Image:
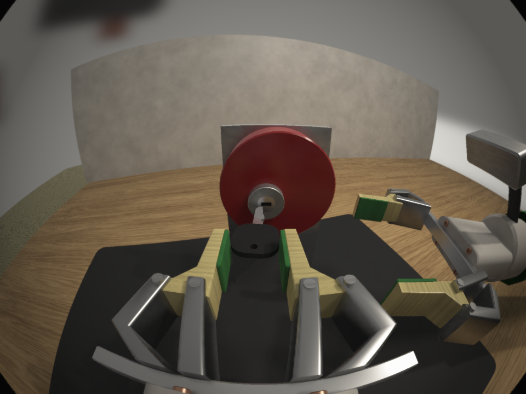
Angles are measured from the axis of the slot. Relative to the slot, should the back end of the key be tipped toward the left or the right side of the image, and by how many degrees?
Toward the right side, 5 degrees

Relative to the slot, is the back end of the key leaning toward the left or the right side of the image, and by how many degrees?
Toward the left side, 5 degrees

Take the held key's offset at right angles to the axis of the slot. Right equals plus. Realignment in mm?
4 mm

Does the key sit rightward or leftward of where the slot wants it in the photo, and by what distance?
Leftward, 4 mm

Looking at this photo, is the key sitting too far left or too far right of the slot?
It's sitting too far left.

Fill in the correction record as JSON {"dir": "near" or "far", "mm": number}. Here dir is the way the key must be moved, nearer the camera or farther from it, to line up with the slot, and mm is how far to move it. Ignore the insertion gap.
{"dir": "near", "mm": 2}
